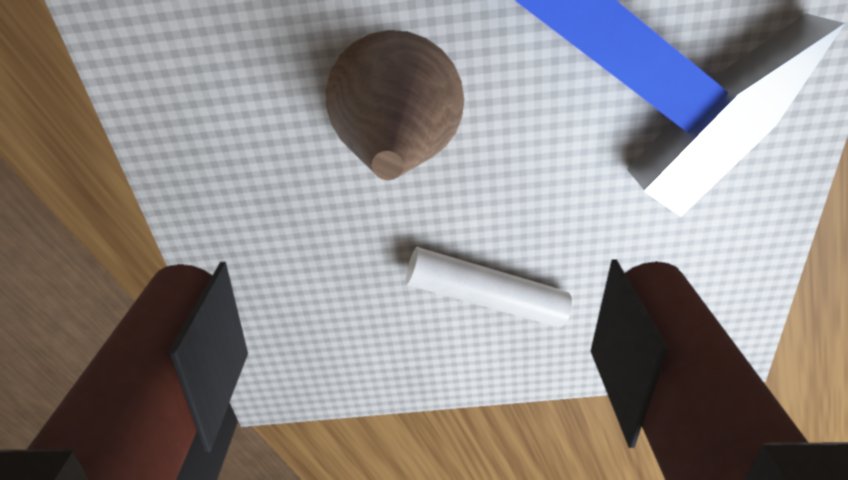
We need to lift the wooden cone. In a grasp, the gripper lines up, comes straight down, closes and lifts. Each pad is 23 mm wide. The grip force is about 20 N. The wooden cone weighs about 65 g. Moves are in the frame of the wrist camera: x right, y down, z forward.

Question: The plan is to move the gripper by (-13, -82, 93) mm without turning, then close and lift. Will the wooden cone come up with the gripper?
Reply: No.

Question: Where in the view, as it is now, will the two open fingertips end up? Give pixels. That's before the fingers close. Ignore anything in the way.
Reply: (293, 53) and (479, 53)

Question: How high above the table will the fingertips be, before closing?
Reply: 52 mm
